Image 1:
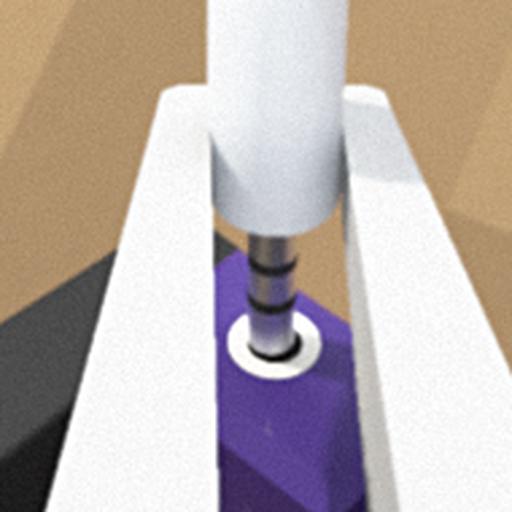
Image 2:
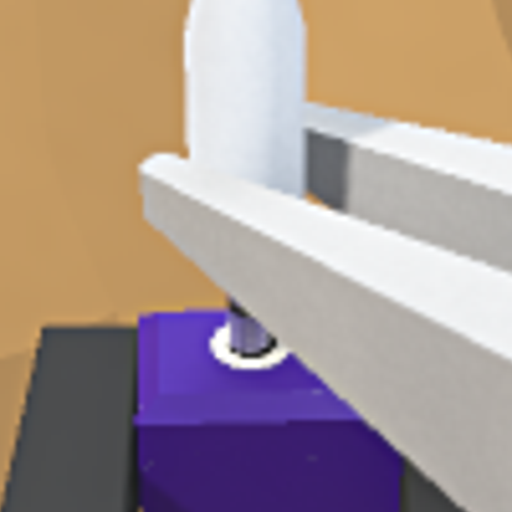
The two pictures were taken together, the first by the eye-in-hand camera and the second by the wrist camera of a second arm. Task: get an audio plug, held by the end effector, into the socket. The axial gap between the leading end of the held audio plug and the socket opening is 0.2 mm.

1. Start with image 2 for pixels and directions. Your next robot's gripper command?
It's lined up and straight, so guide it straight in.
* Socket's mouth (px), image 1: [274, 342]
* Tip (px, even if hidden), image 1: [270, 341]
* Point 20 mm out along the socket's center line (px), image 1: [280, 123]
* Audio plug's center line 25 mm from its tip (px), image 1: [276, 61]
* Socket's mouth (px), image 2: [251, 344]
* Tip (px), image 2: [249, 344]
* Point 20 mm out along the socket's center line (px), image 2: [249, 143]
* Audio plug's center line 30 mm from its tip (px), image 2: [245, 30]
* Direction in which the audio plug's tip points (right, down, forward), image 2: [0.01, 0.82, 0.58]
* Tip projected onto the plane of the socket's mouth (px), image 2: [249, 345]
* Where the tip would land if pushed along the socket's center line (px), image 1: [270, 342]
